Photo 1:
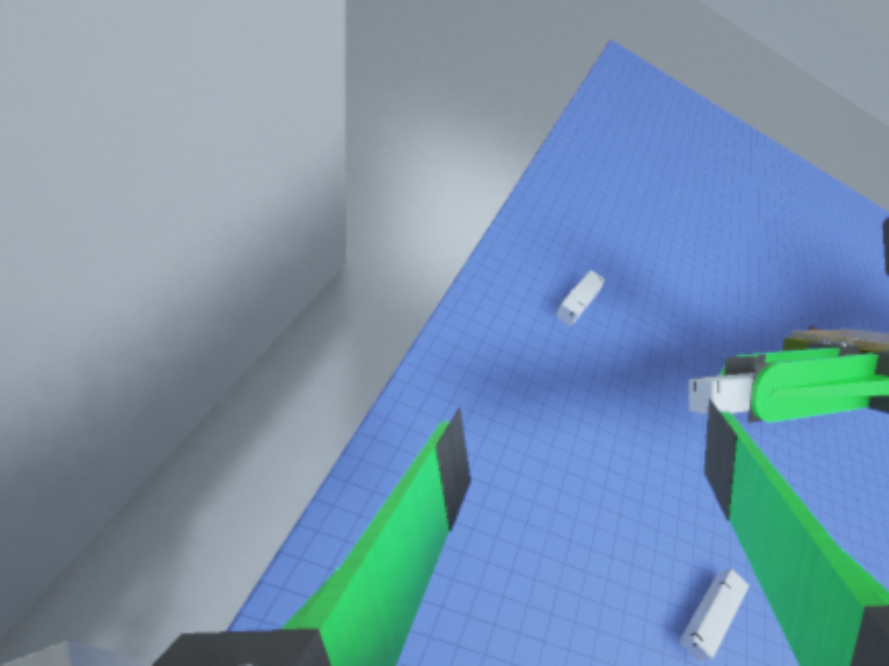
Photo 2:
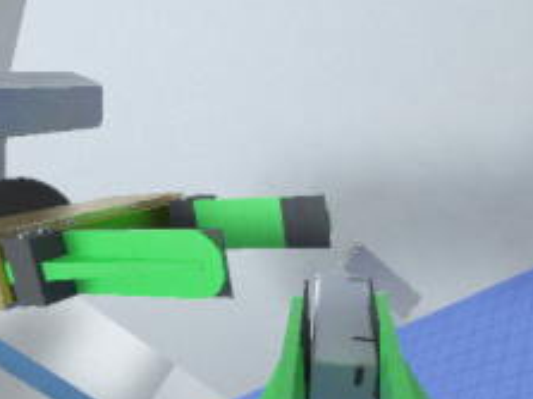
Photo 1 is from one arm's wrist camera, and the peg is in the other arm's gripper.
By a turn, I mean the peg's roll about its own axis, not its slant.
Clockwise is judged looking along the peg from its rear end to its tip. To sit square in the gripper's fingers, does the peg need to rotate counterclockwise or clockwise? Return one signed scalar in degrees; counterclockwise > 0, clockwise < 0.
8
